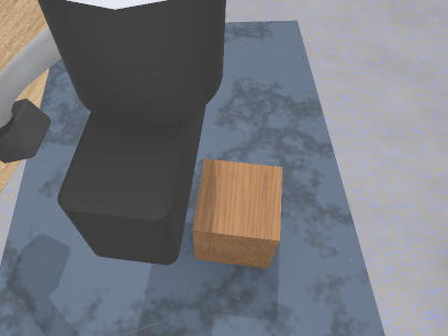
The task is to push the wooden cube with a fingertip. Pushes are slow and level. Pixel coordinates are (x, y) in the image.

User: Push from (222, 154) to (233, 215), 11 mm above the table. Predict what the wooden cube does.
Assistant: It slides along with almost no turn.
